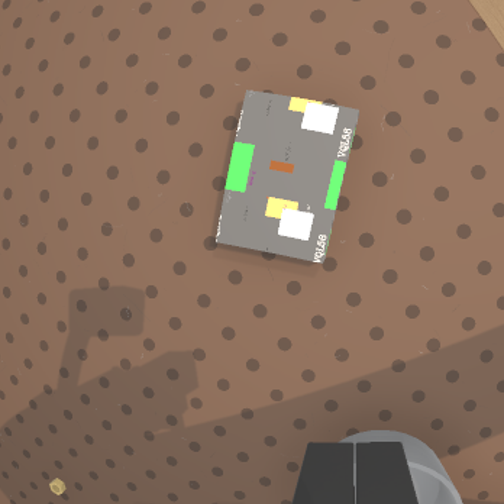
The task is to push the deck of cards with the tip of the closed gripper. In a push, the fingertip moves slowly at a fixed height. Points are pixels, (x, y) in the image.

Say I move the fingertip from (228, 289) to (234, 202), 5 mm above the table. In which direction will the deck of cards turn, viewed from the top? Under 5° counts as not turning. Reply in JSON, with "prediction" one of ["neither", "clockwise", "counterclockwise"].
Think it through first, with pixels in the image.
In the image, it goes mostly up.
The center of mass is at (286, 175).
The push's line passes left of the center of mass.
Pushing up, left of the center of mass, turns it clockwise.
Answer: {"prediction": "clockwise"}
